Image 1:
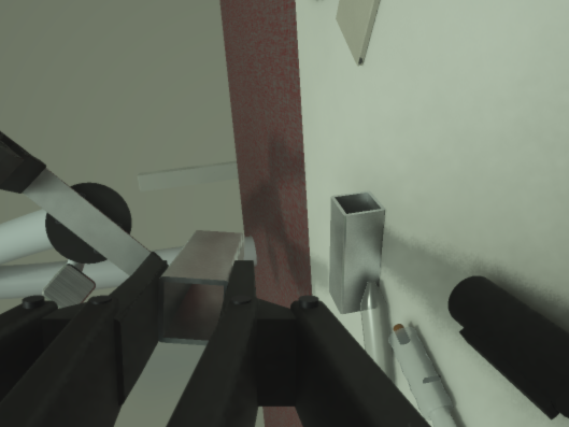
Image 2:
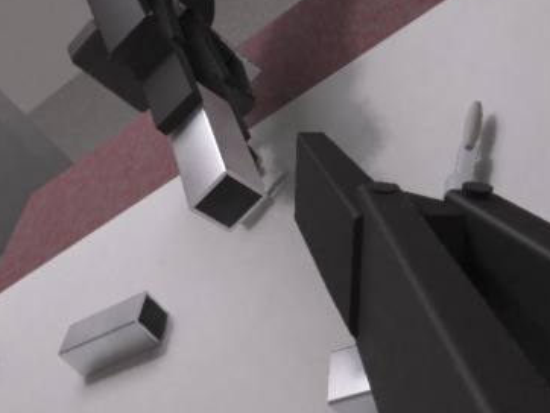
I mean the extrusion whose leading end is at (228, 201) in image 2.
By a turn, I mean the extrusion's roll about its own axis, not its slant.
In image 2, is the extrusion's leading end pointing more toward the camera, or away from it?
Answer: Toward
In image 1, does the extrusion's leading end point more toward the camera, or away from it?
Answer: Away
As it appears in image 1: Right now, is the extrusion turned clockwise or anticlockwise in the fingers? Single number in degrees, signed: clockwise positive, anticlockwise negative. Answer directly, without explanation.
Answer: +4
